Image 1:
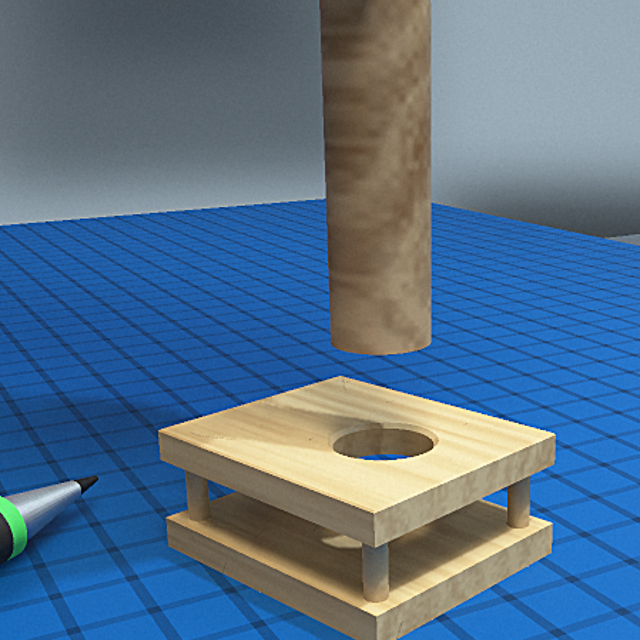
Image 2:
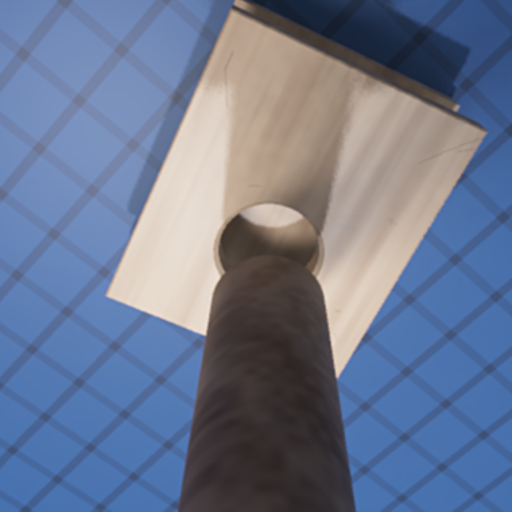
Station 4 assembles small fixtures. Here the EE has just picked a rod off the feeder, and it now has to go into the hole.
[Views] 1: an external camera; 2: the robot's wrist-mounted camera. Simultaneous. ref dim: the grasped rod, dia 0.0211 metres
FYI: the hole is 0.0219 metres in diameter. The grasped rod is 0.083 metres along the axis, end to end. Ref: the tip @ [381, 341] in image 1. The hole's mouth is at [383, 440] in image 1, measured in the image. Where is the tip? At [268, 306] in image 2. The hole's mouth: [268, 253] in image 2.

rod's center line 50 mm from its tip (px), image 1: [376, 91]
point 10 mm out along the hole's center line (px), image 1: [382, 396]
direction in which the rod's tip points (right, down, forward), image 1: [0.01, 0.95, 0.32]
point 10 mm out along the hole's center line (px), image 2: [268, 275]
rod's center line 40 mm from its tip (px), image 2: [267, 469]
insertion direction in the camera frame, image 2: [0.00, -0.36, 0.93]
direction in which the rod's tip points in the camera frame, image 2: [0.00, -0.36, 0.93]
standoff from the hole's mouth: 22.1 mm
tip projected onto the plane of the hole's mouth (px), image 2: [268, 253]
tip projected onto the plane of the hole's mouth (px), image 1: [383, 440]
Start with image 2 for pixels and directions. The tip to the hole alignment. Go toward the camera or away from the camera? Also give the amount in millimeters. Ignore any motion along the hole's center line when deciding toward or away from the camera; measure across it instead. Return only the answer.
0.0 mm
